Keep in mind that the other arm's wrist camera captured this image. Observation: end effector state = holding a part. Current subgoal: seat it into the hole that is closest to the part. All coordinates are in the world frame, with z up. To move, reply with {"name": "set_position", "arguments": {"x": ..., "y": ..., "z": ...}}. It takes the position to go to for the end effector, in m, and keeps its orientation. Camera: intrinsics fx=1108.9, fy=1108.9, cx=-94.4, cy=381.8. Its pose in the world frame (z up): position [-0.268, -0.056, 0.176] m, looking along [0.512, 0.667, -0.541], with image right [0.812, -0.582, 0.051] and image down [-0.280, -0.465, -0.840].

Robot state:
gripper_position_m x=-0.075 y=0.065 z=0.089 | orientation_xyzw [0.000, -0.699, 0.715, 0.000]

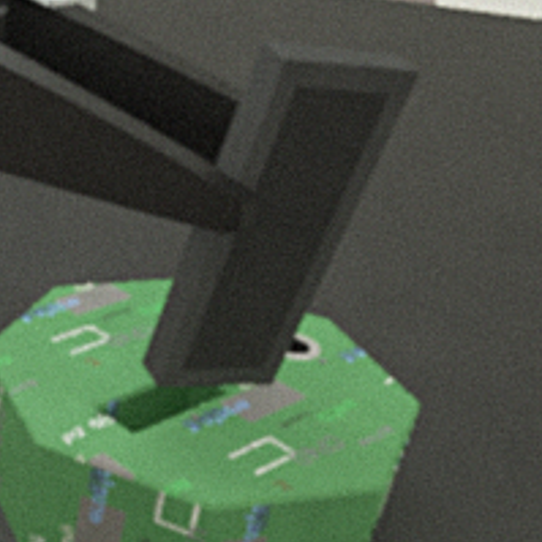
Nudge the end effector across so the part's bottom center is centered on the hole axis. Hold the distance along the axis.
{"name": "set_position", "arguments": {"x": -0.080, "y": 0.072, "z": 0.089}}
